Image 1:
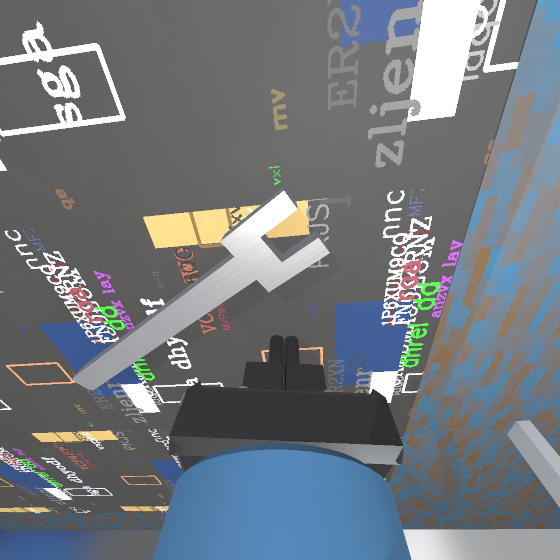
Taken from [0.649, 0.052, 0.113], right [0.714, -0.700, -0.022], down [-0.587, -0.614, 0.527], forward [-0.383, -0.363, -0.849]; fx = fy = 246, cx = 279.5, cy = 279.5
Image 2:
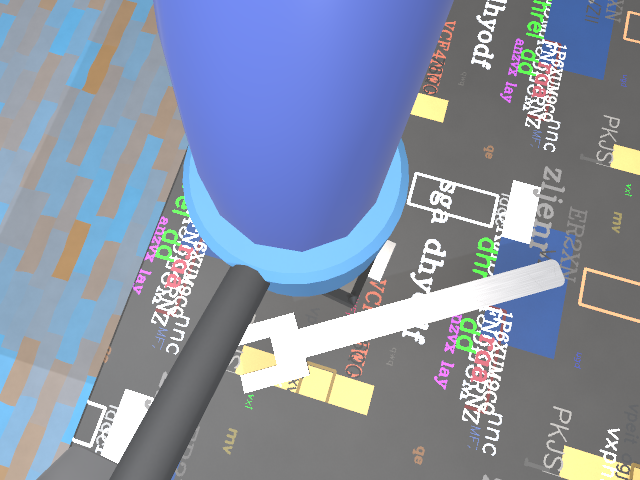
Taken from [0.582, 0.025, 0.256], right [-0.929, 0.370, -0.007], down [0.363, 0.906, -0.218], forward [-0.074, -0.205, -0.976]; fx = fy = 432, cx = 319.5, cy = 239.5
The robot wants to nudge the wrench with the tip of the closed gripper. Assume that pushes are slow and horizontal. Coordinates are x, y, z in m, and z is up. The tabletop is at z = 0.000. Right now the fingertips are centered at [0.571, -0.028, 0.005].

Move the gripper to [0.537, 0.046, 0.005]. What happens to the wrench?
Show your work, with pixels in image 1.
The push goes from [284, 341] to [147, 302].
In image 1, it goes mostly left.
The center of mass is at [181, 310].
The push's line passes through the center of mass.
Pushing left, through the center of mass, slides it with almost no turn.
Answer: It slides along with almost no turn.

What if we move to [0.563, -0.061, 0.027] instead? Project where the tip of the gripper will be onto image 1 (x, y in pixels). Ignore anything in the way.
[312, 404]

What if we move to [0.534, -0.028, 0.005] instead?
[244, 368]
